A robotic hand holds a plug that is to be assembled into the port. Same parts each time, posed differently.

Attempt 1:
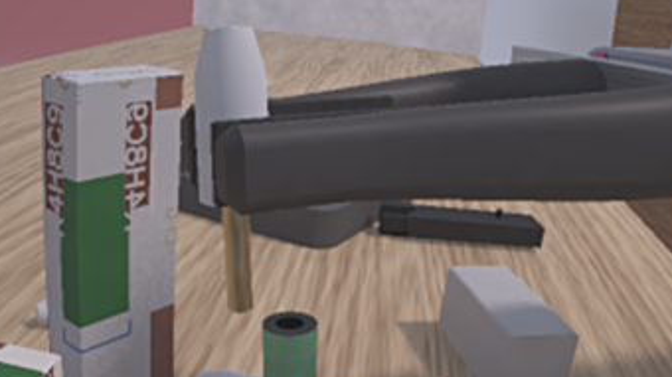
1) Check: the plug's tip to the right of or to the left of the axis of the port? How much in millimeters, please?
7.8 mm left

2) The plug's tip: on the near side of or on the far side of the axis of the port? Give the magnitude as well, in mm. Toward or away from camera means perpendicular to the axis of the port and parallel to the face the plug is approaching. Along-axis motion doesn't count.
2.8 mm to the near side

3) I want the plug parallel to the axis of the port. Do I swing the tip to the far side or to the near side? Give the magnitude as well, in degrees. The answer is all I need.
2 degrees to the far side

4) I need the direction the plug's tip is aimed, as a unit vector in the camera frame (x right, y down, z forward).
[0.02, 0.96, 0.29]

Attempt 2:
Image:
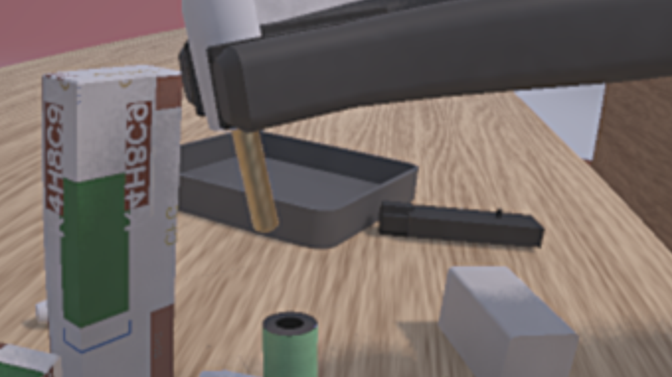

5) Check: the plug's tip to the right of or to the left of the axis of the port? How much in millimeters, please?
3.4 mm left

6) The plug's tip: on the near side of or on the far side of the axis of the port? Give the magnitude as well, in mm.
2.7 mm to the far side

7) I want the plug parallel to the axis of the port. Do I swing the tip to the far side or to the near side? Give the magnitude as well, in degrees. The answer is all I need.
4 degrees to the near side

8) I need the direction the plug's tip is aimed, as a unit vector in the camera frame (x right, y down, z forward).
[0.19, 0.90, 0.38]

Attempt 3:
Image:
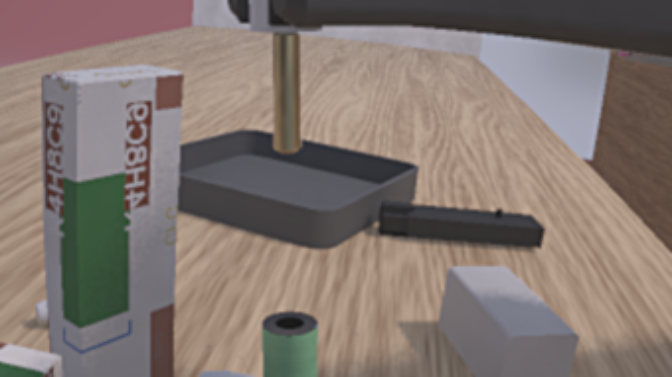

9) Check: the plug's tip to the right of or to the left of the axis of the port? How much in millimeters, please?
0.1 mm left

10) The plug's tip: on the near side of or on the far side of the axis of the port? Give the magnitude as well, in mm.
0.0 mm

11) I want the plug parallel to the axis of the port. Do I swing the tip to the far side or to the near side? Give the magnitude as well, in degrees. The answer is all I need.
0 degrees

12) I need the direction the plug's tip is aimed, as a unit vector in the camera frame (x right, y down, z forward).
[0.01, 0.95, 0.32]
